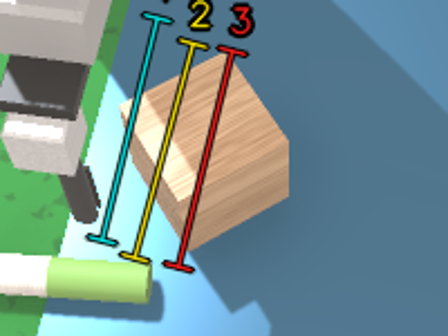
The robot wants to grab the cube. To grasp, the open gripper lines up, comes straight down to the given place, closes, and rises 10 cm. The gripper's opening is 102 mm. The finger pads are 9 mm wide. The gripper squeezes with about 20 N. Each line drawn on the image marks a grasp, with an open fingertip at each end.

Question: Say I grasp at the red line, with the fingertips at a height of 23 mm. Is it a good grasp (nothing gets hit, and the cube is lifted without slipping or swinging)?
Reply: Yes.
